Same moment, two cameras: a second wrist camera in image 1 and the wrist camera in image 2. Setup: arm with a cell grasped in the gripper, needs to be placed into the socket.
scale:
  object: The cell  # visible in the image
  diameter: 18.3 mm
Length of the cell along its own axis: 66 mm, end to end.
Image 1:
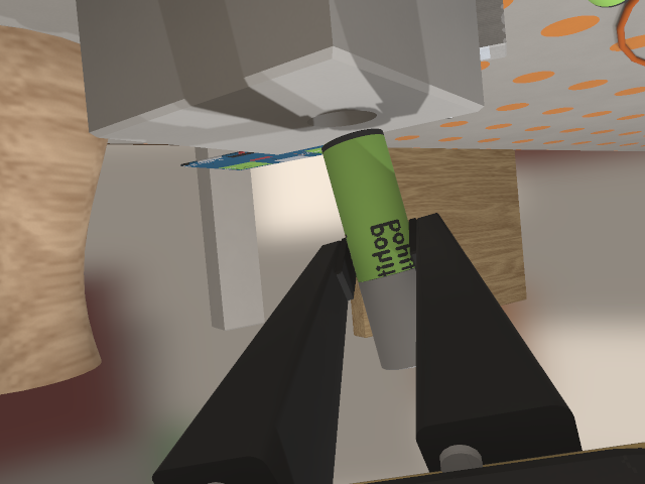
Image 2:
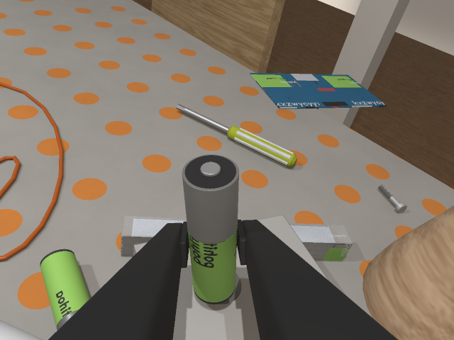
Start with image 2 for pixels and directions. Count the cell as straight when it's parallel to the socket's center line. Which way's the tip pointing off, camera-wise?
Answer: Away from the camera.

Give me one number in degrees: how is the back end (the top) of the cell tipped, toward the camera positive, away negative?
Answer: +3.5°

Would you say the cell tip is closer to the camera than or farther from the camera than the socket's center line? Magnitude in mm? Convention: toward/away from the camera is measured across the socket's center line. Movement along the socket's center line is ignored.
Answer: Closer, 6.9 mm

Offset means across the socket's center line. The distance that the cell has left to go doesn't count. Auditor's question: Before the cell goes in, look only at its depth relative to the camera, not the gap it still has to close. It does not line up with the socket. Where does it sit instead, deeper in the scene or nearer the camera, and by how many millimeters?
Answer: Nearer the camera, 6.9 mm

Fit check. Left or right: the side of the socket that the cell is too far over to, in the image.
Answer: Left

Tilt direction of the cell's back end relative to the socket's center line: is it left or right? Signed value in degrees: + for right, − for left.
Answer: -10.2
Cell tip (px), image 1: (351, 139)
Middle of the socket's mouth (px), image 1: (341, 119)
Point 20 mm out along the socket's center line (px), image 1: (347, 186)
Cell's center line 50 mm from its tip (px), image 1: (398, 308)
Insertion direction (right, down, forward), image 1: [-0.09, -1.00, -0.02]
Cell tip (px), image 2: (214, 285)
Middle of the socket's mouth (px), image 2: (219, 283)
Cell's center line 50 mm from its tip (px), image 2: (211, 203)
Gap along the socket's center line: 7.4 mm
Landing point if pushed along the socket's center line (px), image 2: (211, 294)
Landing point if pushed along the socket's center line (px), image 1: (349, 113)

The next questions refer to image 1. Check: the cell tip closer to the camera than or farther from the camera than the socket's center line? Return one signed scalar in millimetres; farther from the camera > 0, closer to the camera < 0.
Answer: -6.8
